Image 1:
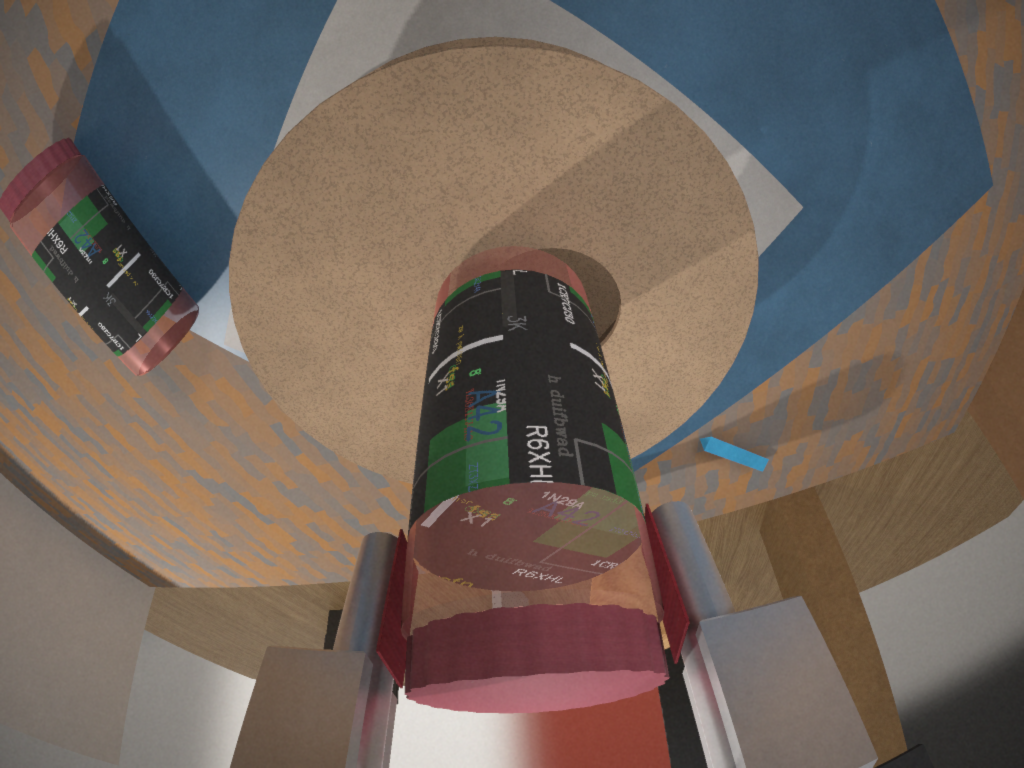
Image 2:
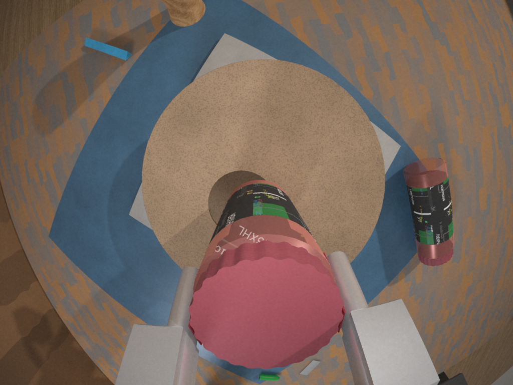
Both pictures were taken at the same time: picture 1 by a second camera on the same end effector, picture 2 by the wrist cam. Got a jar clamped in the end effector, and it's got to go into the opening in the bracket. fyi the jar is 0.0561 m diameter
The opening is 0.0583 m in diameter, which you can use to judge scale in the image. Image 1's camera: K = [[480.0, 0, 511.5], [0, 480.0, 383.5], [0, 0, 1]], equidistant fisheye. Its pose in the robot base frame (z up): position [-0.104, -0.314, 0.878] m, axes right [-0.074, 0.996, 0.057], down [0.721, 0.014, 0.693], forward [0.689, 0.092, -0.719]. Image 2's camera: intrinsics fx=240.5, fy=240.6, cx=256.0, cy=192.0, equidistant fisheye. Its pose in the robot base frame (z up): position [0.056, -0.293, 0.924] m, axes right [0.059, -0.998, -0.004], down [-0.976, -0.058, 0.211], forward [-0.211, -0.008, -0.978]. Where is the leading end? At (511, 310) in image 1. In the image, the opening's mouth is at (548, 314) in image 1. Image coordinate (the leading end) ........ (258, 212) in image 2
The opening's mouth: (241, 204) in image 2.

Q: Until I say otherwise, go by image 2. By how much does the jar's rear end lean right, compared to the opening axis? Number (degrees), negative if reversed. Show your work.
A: Leading end at (258, 212)
50 mm back along its center line: (260, 235)
If it were straight, that would be at (259, 235)
The difference has a component of 1.3 px right
At about 1.57 px/mm, that's 1.3 / 1.57 = 0.8 mm
Its rear end leans asin(0.8 / 50) = 1° that way, so its leading end points left
Answer: 1
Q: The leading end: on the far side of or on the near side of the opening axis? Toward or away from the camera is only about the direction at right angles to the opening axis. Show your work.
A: Image 2: leading end at (258, 212), opening at (241, 204)
Image 1: leading end at (511, 310), opening at (548, 314)
Let g be the gap along the axis, d the offset away from image 2's camera, and s the offset to the right in image 2
s ≈ 15.0 mm
In image 2 it looks 3.1 mm out along the axis: 0.27 g + 0.95 d - 0.13 s = 3.1
In image 1 it looks -4.0 mm out along the axis: 0.59 g - 0.76 d - 0.26 s = -4.0
Solving: g = 4.9 mm, d = 3.9 mm
Answer: far side
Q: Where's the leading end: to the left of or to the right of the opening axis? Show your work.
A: Leading end at (258, 212), opening at (241, 204)
Gap along the axis ≈ 4.9 mm
Pushed straight in, it lands at (258, 211)
Its miss has a component of 17.7 px right
Scale that way ≈ 1.18 px/mm
Offset = 17.7 / 1.18 = 15.0 mm
Answer: right
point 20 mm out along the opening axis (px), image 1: (554, 347)
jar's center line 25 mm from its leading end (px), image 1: (514, 354)
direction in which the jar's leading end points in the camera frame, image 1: [-0.04, -0.69, 0.72]
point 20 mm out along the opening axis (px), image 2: (240, 211)
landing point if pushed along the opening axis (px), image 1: (510, 303)
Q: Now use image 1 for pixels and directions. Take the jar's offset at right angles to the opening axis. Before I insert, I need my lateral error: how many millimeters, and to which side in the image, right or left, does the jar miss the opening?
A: 13.4 mm, left
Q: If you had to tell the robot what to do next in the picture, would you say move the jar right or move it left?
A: I'd say move it right.
